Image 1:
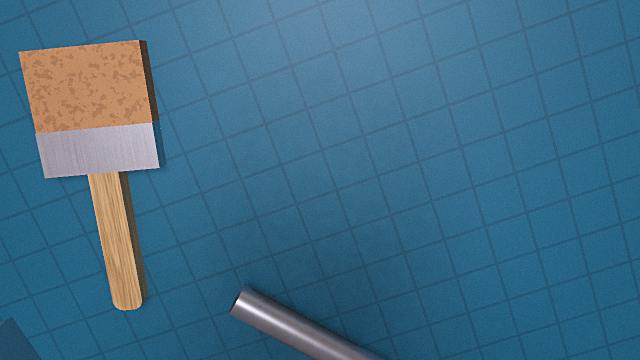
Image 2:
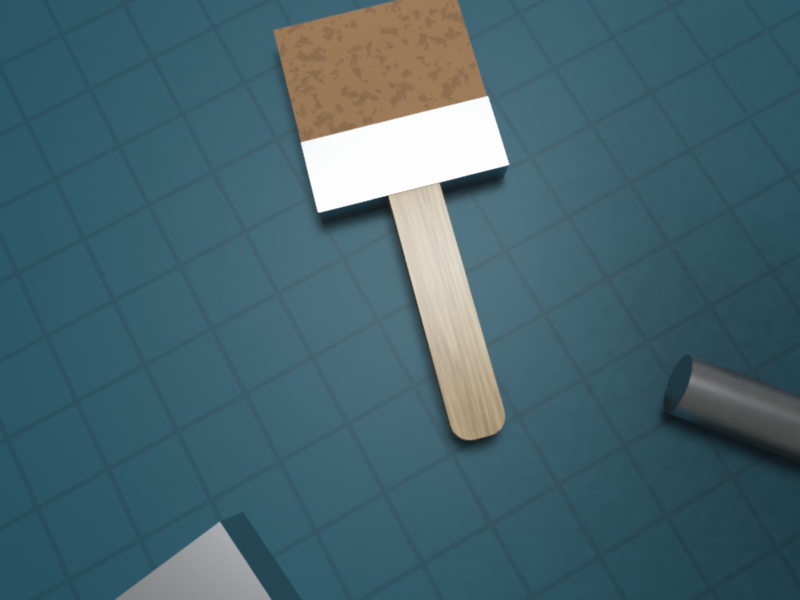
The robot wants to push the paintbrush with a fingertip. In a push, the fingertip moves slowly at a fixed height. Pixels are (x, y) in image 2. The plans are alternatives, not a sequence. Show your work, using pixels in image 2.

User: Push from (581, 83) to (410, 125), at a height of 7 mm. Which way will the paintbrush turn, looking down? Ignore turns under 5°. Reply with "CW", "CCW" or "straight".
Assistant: Center of mass: (405, 166)
Looking along the push, its line passes 14 mm right of the center of mass.
Pushing on the right turns it counterclockwise.
Answer: CCW

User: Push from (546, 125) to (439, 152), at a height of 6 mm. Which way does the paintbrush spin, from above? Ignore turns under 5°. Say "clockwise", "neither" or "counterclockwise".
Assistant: Center of mass: (405, 166)
Looking along the push, its line passes 2 mm right of the center of mass.
That leaves almost no lever to turn it.
Answer: neither
